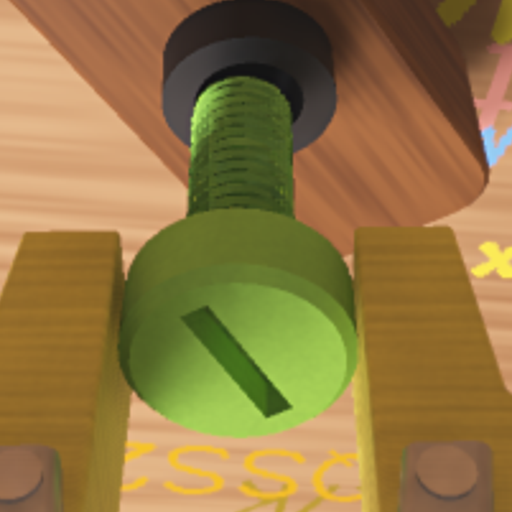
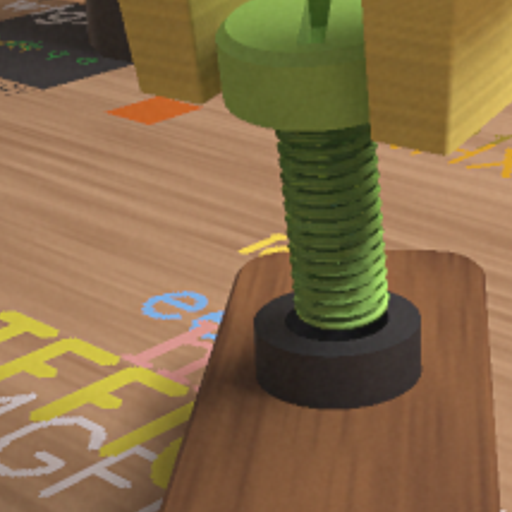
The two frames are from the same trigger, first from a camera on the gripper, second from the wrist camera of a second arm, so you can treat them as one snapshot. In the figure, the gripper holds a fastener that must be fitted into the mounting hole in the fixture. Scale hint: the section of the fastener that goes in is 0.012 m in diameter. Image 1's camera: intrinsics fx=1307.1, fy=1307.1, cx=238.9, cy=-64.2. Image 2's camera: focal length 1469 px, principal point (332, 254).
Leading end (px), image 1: (242, 114)
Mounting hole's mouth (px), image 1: (249, 102)
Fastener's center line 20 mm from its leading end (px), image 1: (240, 230)
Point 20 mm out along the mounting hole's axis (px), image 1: (254, 233)
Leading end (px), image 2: (341, 305)
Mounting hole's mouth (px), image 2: (337, 318)
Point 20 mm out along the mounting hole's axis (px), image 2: (332, 167)
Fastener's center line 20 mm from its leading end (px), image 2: (328, 162)
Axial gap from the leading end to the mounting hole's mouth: 2.0 mm
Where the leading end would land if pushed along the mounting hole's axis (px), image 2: (342, 320)
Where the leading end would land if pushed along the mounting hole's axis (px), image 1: (242, 102)
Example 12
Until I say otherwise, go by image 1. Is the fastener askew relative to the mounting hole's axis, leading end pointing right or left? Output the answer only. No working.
Right
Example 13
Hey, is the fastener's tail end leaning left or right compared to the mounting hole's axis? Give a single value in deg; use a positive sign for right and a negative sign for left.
-1.8
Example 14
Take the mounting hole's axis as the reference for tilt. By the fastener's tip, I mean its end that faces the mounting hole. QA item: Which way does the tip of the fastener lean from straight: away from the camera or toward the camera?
The tip leans 8.0° away from the camera.
